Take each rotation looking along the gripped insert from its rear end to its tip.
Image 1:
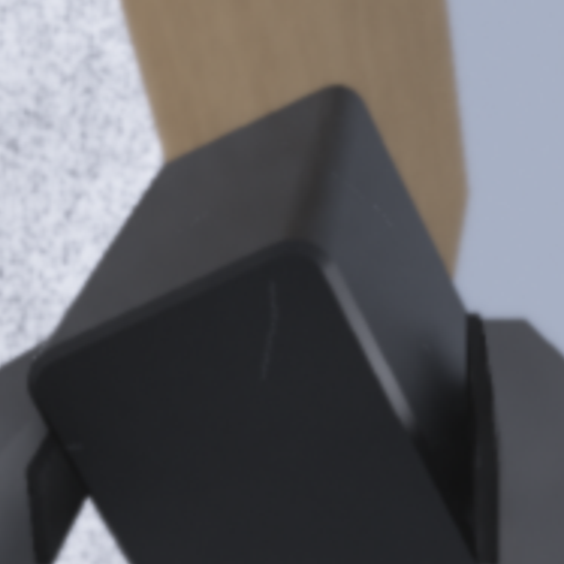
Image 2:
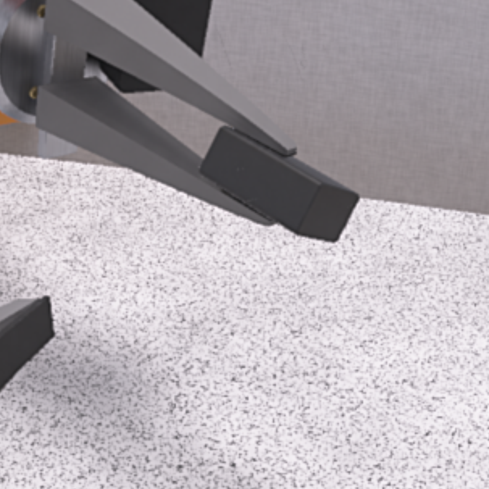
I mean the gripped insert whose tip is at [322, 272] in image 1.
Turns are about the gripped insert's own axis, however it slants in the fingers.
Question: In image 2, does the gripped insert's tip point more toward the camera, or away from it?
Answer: Toward
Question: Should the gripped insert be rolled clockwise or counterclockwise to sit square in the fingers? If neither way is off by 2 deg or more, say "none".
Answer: Clockwise
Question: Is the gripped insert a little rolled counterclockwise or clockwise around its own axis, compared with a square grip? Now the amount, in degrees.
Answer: 25 deg counterclockwise
